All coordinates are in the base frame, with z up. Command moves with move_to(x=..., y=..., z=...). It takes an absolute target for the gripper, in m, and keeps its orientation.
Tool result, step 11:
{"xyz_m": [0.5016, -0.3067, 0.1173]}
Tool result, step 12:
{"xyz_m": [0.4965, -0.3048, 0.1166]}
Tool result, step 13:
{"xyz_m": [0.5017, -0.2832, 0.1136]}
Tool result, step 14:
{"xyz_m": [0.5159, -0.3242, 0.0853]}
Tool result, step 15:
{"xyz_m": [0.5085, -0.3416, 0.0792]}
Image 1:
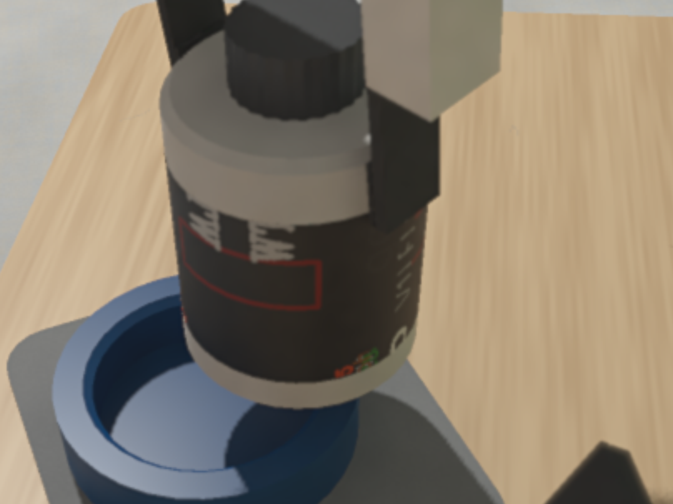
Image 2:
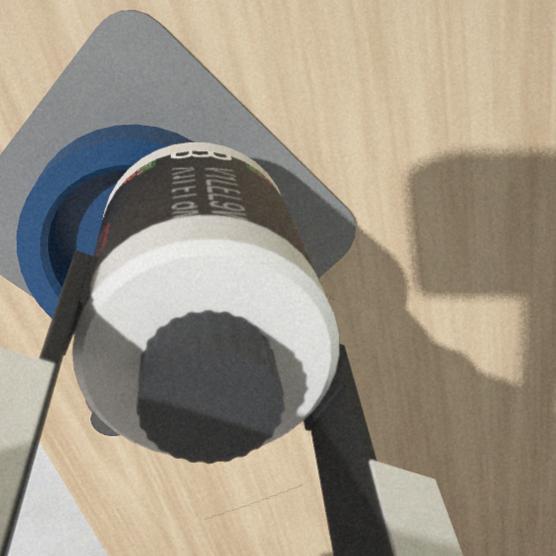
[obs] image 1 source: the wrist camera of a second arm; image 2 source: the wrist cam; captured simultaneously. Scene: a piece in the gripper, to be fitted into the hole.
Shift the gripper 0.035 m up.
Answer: move_to(x=0.5085, y=-0.3416, z=0.1142)

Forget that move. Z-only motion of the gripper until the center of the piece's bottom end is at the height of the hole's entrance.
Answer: move_to(x=0.5085, y=-0.3416, z=0.0686)
